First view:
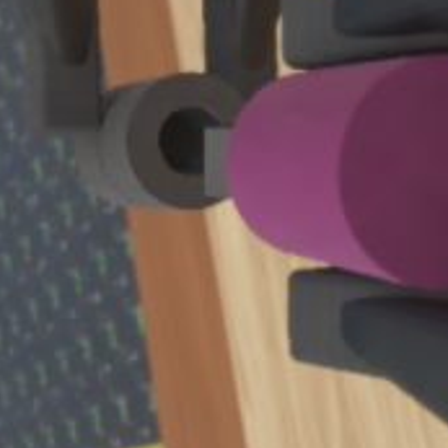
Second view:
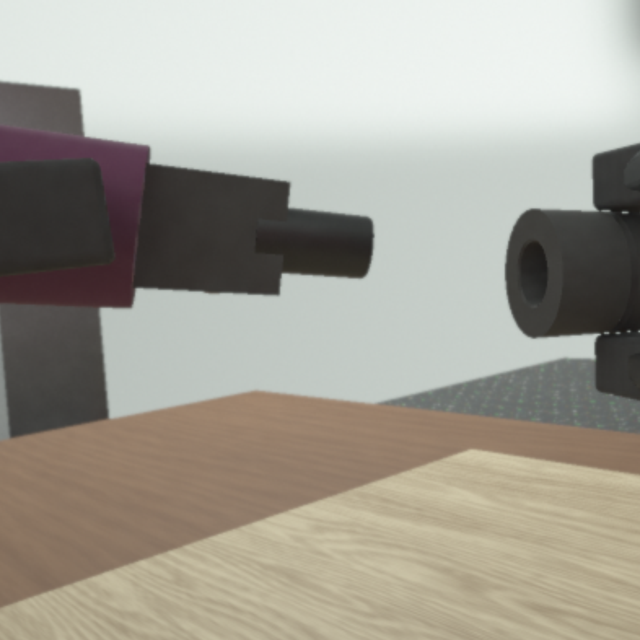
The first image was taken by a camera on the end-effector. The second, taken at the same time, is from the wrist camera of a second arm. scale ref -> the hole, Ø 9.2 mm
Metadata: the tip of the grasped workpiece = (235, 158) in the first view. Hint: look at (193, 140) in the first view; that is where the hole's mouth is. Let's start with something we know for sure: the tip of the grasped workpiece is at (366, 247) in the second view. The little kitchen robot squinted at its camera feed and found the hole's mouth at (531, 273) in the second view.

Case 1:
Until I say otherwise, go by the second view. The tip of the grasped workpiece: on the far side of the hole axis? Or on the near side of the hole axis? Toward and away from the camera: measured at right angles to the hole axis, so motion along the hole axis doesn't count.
far side
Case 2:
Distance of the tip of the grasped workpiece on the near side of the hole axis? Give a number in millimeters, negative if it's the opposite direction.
-2.8
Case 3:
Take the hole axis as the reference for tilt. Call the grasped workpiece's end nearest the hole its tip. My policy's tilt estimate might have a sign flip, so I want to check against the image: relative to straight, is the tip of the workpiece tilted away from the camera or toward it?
The tip is tilted toward the camera.
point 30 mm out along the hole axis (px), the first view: (295, 131)
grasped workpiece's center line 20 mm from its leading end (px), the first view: (300, 162)
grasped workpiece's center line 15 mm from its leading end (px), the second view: (232, 235)
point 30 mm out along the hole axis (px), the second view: (300, 277)
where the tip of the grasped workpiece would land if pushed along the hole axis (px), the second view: (523, 248)
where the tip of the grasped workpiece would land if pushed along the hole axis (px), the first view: (167, 161)
